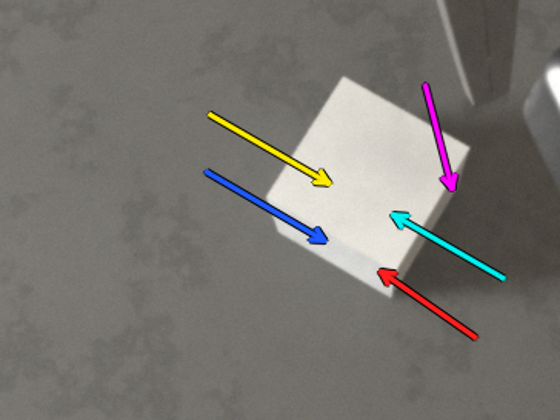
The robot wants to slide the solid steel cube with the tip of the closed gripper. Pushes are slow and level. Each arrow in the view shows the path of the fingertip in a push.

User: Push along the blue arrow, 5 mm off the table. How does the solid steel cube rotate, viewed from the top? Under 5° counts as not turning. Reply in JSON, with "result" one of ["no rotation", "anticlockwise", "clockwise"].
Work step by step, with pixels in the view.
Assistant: The push goes from (206, 172) to (324, 240).
In the view, it goes mostly right.
The center of mass is at (368, 192). Projected to the push's height, it's at (368, 206).
The push's line passes below the center of mass.
Pushing right, below the center of mass, turns it counterclockwise.
Answer: {"result": "anticlockwise"}
